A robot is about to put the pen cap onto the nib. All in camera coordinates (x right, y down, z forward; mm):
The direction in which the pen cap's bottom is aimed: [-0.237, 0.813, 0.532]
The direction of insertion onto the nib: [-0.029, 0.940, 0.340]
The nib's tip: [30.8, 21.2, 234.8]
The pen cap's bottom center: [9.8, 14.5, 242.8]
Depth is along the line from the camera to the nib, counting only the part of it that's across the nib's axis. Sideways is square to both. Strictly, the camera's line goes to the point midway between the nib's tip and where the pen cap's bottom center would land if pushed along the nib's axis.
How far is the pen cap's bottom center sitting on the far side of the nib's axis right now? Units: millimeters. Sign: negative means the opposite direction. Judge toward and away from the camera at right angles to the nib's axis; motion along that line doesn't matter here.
7.5

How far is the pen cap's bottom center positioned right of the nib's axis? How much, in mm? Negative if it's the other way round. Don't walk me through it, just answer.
-22.0

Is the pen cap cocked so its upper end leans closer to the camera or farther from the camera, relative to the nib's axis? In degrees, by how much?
Closer, 12 degrees

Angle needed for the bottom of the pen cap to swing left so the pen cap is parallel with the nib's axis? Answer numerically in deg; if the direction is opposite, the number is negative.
-13
